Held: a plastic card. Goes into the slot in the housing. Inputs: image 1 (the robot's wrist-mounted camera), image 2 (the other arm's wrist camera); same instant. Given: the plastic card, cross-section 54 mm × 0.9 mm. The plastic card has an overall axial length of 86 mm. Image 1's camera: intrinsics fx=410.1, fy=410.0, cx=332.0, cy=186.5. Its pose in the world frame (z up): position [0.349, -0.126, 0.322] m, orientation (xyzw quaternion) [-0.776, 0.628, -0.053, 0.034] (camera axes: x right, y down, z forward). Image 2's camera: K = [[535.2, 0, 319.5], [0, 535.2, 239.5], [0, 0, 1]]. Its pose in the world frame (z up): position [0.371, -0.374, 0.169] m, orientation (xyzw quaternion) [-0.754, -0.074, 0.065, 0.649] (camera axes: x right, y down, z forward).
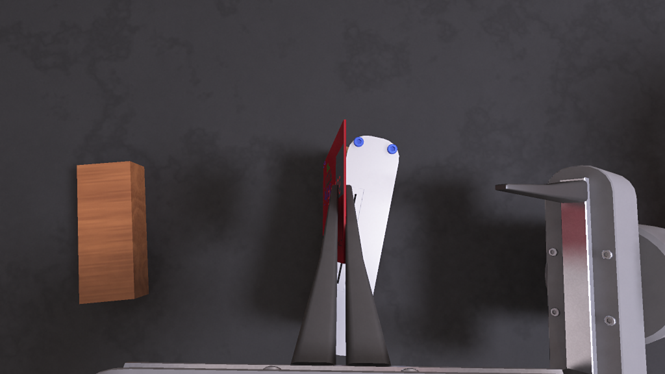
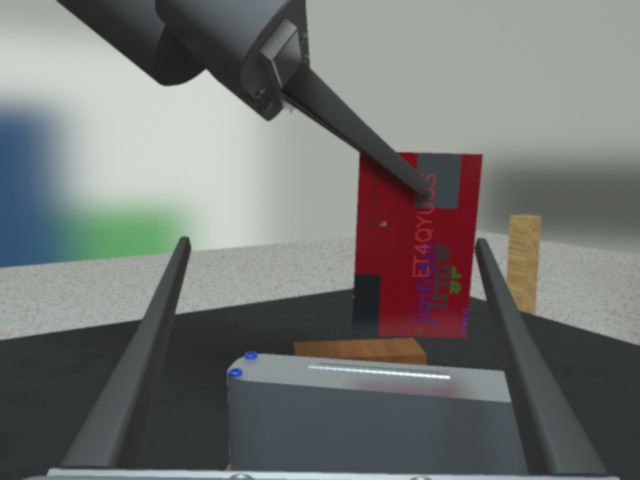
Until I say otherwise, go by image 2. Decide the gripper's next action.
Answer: Tilt the plastic card's back end 2° left and 4° to the far side, pivoting on its tip. Twist it 11° clockwise, as seen from its back end. Move the plastic card 14 mm left and 16 mm to the near side. Then guide it straight in.
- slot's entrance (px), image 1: [346, 238]
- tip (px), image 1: [323, 210]
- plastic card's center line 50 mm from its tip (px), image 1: [333, 200]
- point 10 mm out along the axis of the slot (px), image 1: [348, 238]
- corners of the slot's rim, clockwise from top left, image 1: [354, 195], [356, 195], [338, 281], [336, 281]
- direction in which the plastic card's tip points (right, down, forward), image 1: [-0.11, 0.15, 0.98]
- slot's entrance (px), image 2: [378, 367]
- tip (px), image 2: [408, 336]
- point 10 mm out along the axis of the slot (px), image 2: [378, 346]
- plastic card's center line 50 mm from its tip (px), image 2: [415, 232]
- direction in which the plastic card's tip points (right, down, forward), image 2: [-0.03, 0.98, 0.22]
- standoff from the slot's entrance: 10 mm
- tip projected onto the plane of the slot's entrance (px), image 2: [408, 356]
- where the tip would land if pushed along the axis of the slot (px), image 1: [323, 211]
